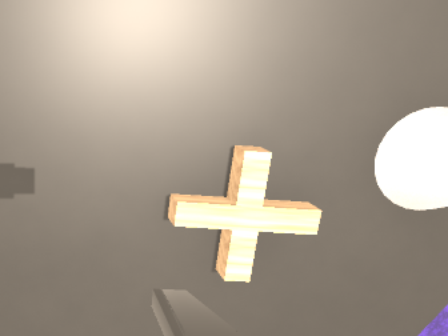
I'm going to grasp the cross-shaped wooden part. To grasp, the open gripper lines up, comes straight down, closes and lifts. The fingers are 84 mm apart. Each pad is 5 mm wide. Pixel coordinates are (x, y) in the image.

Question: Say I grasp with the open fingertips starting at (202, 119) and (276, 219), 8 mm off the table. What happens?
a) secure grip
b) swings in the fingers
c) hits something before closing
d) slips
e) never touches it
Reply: c
